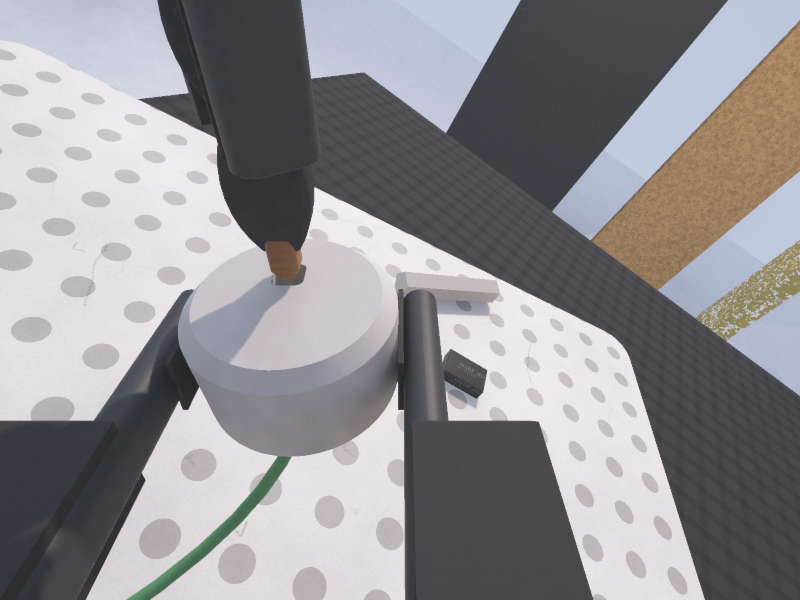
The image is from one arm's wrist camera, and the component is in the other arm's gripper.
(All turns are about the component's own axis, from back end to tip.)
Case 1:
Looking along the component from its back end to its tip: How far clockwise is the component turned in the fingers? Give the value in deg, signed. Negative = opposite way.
30
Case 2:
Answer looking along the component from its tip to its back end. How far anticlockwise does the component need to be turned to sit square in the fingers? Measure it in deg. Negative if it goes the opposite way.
-30
